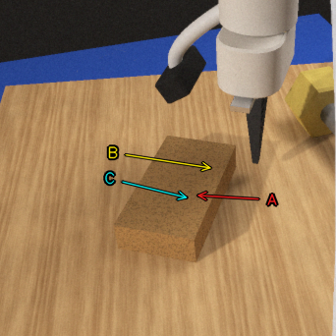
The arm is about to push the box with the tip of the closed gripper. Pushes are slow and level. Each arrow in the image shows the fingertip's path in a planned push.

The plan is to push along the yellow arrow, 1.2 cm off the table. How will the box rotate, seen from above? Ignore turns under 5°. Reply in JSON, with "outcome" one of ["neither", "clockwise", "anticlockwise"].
{"outcome": "clockwise"}
